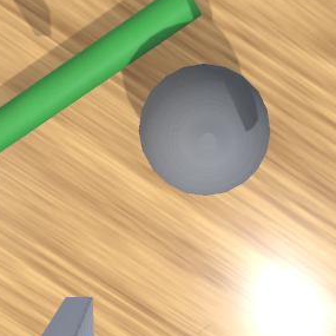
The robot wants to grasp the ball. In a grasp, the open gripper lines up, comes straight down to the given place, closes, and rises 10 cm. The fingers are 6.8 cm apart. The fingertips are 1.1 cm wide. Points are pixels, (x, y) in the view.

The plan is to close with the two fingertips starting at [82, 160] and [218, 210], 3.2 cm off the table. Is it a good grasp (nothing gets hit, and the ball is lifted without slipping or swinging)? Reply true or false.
false
